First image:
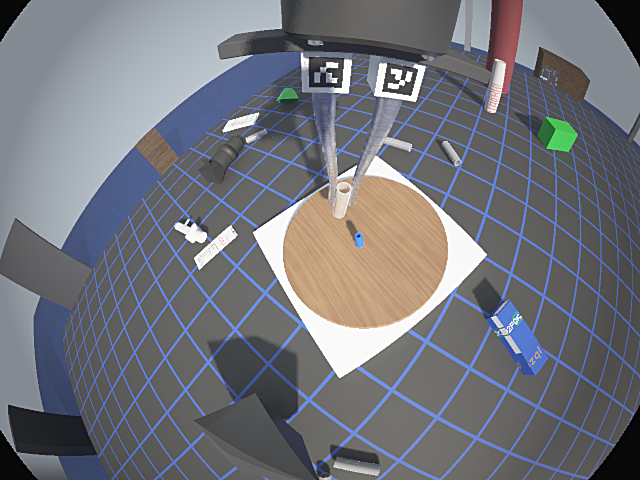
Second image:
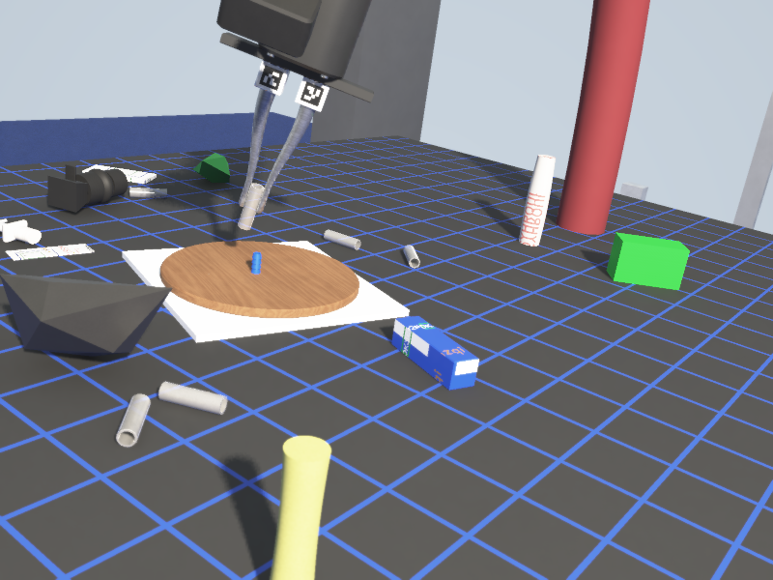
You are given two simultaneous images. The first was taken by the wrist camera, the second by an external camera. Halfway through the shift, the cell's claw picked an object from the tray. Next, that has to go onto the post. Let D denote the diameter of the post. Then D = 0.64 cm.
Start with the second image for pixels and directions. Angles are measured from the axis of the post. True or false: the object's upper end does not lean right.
false

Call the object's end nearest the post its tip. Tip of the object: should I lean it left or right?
Right.

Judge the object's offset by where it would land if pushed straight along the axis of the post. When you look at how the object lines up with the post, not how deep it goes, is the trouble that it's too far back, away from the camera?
Yes

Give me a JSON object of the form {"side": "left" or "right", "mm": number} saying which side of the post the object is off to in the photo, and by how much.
{"side": "left", "mm": 10.1}

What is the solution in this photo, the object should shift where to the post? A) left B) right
B

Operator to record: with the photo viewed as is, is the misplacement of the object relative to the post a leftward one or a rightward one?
Leftward

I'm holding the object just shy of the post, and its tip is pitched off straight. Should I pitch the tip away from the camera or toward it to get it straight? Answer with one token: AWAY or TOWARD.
TOWARD

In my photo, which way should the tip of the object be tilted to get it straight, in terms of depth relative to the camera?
Toward the camera
